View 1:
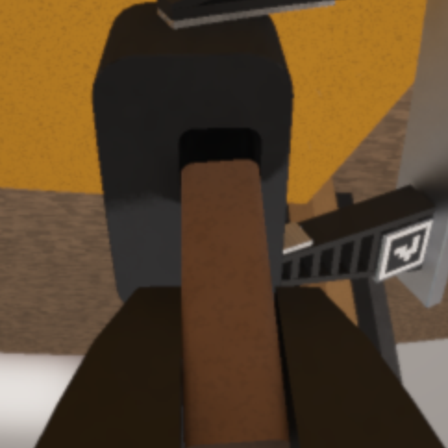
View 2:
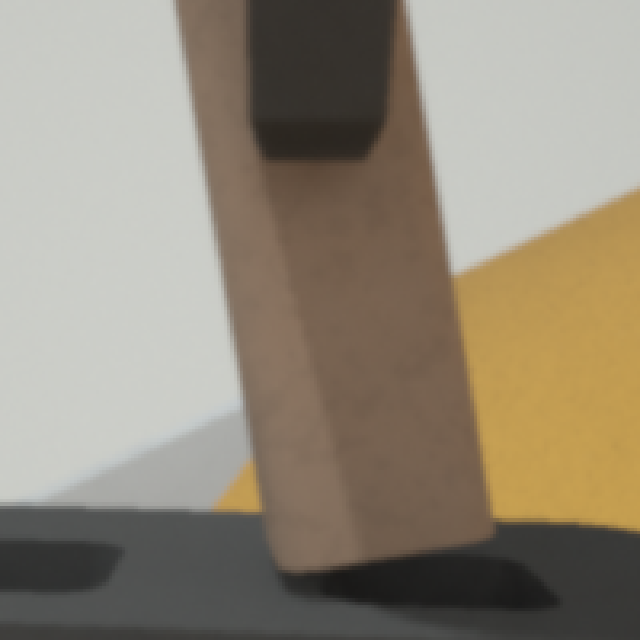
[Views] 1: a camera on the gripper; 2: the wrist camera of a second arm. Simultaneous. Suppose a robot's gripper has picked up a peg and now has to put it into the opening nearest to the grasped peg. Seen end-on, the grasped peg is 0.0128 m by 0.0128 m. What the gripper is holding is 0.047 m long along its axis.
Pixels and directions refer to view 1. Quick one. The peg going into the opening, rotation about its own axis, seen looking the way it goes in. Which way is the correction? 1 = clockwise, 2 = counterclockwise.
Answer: 1
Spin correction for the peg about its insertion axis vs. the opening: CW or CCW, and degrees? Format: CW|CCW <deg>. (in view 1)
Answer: CW 4
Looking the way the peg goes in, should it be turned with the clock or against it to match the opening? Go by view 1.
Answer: With it
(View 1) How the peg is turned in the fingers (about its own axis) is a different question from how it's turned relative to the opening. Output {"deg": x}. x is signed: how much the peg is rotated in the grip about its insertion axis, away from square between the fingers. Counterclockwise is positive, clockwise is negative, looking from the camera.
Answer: {"deg": 6}
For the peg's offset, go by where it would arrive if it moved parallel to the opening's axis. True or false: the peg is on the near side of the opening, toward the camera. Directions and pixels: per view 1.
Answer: False
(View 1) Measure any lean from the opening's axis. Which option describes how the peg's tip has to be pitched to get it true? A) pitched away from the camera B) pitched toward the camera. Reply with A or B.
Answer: A
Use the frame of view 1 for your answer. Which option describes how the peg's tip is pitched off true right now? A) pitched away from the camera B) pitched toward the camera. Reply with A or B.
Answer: B
